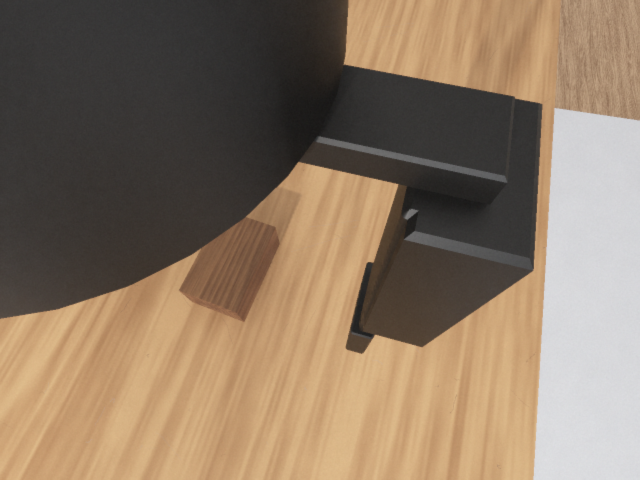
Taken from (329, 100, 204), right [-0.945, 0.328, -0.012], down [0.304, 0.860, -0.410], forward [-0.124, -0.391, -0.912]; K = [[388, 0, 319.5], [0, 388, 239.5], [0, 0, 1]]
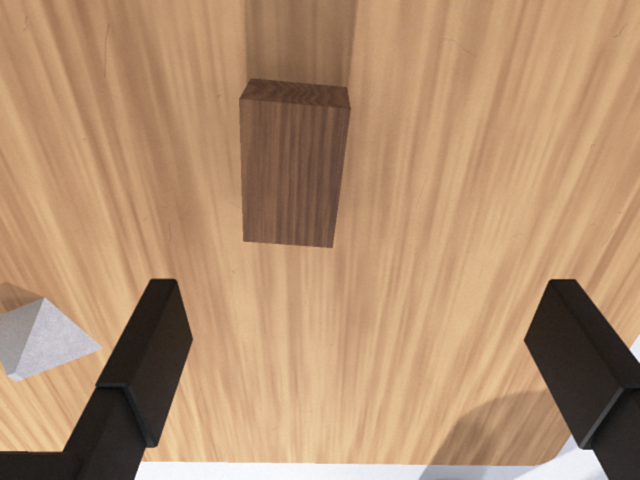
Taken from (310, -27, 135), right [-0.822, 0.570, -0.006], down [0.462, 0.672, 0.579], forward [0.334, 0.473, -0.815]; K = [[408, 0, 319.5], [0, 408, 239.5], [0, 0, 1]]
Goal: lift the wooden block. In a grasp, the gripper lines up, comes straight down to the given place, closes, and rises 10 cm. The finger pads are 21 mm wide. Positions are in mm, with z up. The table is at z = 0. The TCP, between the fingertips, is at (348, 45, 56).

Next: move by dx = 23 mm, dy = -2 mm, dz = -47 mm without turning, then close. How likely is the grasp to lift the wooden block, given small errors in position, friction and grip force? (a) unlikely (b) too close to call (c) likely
b

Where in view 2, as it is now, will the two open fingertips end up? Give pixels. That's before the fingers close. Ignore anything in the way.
(174, 243) and (422, 243)
